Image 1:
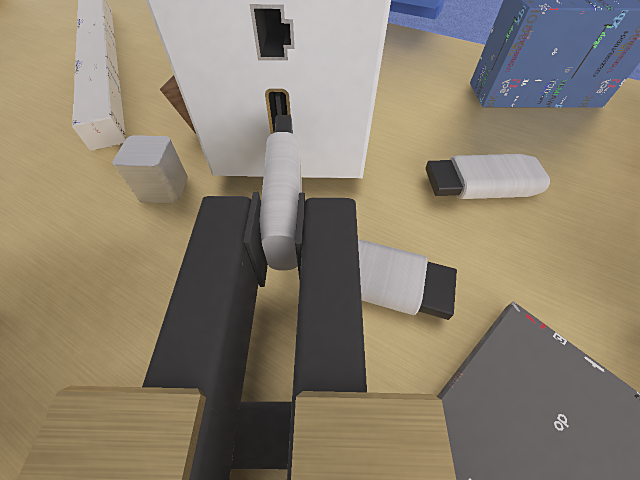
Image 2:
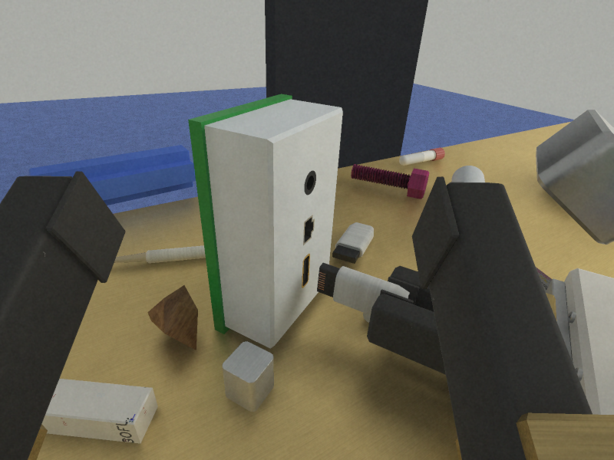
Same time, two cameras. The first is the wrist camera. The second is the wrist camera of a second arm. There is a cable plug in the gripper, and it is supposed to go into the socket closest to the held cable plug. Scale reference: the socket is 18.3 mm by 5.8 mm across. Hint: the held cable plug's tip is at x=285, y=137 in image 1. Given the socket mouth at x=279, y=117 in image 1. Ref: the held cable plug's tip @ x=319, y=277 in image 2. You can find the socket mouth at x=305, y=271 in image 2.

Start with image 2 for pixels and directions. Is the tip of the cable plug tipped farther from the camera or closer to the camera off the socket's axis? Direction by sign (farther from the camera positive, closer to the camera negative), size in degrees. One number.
-4

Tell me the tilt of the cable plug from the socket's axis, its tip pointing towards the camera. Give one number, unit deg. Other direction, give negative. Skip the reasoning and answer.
4

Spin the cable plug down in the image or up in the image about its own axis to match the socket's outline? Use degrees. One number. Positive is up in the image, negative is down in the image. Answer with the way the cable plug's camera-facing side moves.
0

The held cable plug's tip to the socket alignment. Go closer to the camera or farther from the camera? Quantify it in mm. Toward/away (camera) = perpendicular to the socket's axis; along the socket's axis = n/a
Closer, 3.8 mm

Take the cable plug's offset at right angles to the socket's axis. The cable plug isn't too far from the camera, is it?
Yes, it is.

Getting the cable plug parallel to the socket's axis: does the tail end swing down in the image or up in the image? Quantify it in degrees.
Down, 1°
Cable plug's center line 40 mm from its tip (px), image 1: x=281, y=233
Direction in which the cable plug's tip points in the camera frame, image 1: [-0.03, -0.84, 0.54]
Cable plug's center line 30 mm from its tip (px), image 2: x=372, y=296
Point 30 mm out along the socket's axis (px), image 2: x=357, y=290
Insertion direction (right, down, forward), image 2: [-0.87, -0.28, 0.40]
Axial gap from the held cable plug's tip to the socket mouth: 7.3 mm
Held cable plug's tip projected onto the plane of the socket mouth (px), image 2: x=308, y=272
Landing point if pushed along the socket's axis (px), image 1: x=287, y=124
